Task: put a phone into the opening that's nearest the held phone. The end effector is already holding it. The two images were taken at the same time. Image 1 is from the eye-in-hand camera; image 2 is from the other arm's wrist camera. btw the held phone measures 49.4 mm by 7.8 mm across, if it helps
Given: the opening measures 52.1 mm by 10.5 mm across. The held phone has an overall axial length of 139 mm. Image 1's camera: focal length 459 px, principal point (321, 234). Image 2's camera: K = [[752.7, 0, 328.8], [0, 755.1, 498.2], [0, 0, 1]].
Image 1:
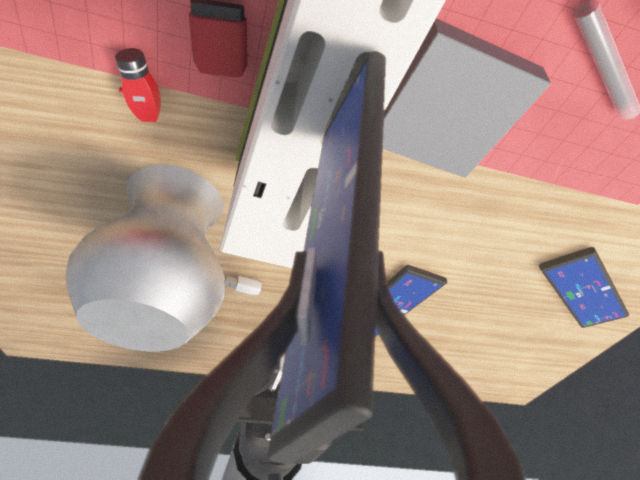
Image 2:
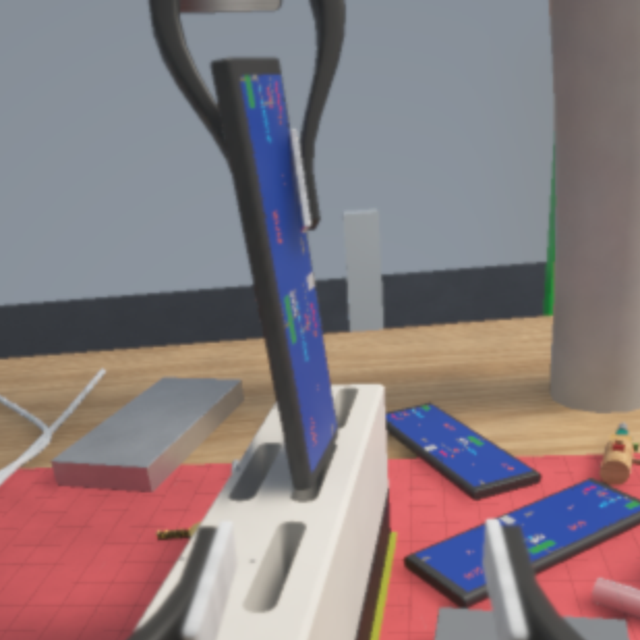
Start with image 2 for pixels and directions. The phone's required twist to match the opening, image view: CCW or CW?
CCW
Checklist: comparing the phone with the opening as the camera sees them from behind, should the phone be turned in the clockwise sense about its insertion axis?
No
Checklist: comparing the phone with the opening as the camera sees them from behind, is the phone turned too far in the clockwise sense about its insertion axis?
Yes
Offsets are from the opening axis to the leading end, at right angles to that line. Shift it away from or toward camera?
Toward
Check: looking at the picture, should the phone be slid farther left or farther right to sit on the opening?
Farther left
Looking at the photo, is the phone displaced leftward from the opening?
No
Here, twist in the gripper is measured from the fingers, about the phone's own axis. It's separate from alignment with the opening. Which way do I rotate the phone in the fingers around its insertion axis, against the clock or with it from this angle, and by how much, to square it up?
Against the clock, 27°
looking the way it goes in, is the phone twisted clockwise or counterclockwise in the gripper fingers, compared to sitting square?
clockwise
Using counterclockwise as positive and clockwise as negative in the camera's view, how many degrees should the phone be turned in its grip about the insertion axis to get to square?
+27°
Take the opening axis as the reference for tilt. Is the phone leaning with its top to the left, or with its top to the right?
Top to the left
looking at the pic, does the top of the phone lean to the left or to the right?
left
